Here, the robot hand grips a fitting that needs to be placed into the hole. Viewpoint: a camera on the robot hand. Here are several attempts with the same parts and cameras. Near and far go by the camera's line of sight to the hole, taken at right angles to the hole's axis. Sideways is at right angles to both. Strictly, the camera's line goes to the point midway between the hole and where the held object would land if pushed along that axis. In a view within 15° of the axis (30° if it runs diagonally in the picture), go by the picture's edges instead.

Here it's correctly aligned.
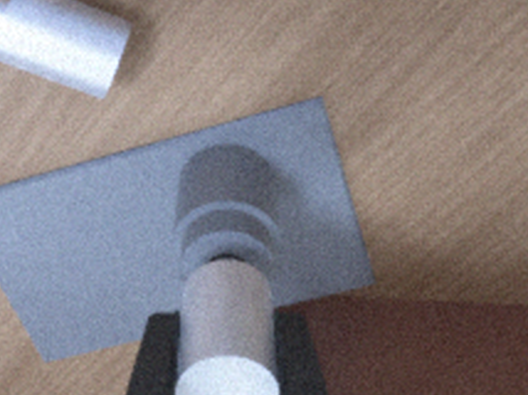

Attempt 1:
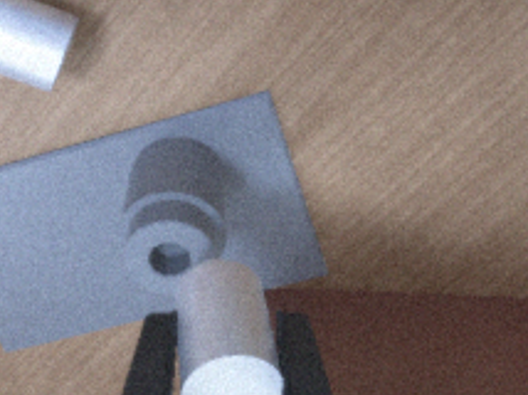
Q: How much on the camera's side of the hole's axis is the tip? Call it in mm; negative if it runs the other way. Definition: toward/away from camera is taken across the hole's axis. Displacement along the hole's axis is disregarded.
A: +1.1
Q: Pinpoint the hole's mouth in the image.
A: (169, 260)
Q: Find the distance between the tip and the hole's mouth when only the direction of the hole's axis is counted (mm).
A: 4.2 mm

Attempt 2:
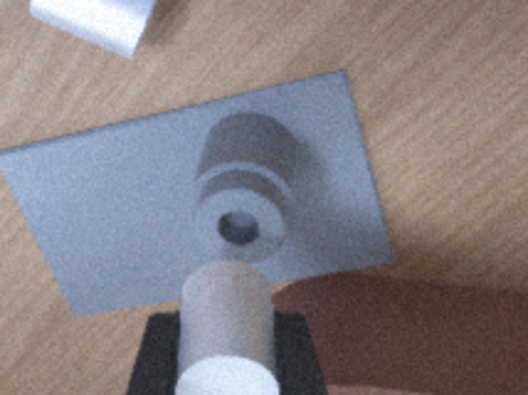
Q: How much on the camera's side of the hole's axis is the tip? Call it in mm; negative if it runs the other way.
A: -4.5
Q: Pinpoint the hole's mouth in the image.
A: (238, 228)
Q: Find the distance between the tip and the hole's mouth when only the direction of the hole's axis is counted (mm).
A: 8.8 mm

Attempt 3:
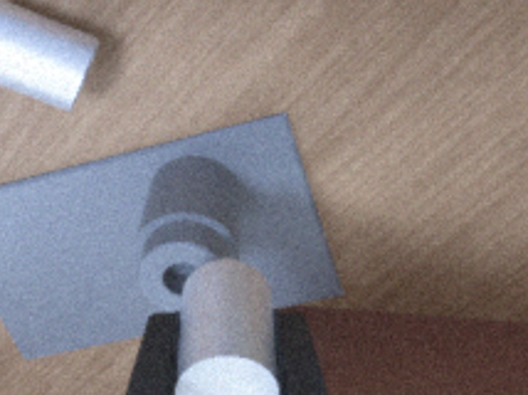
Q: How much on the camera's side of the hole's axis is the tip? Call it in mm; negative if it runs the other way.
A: +6.6
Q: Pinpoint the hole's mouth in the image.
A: (183, 280)
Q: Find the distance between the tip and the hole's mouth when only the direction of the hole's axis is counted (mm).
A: 3.6 mm

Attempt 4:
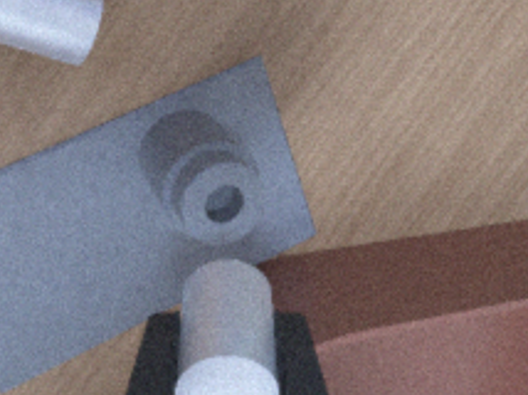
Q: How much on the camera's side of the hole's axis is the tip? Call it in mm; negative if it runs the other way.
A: -5.3
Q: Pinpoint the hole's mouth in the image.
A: (224, 205)
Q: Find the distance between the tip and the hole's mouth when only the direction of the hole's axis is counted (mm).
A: 12.5 mm

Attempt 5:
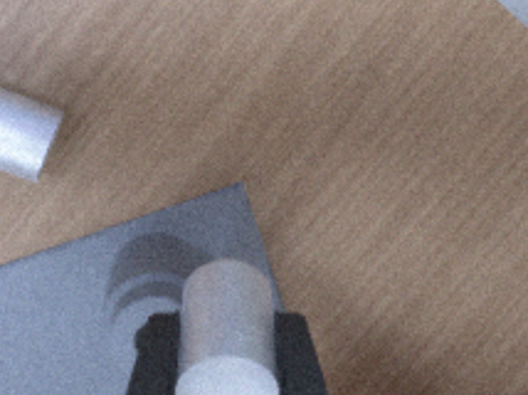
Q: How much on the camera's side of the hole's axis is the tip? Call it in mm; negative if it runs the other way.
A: +14.3
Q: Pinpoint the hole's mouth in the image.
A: (155, 341)
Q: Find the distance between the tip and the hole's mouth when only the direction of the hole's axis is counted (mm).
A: 1.2 mm

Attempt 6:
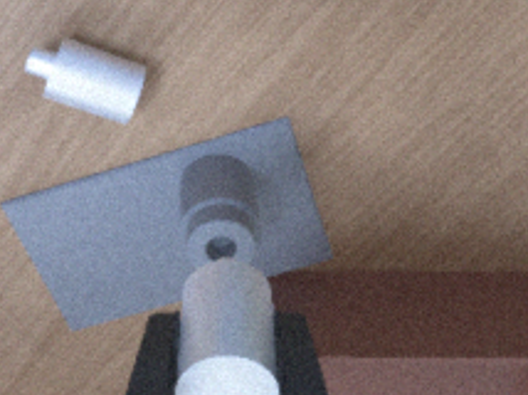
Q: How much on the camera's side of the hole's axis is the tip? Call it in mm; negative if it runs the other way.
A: +29.9
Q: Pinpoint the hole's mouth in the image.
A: (221, 249)
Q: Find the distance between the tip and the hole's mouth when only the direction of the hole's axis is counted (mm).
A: 44.0 mm

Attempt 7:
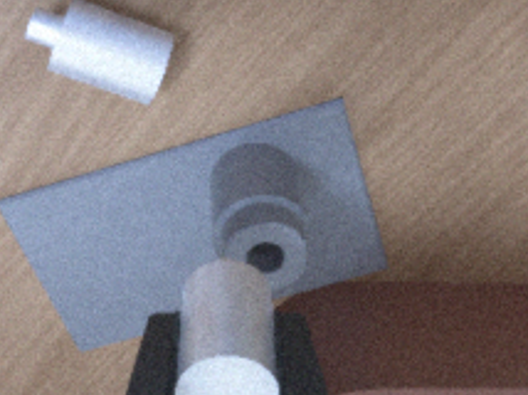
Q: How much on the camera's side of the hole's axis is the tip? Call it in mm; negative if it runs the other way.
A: +8.4
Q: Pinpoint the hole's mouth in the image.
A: (265, 258)
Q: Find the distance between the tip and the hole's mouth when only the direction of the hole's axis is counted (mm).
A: 12.9 mm
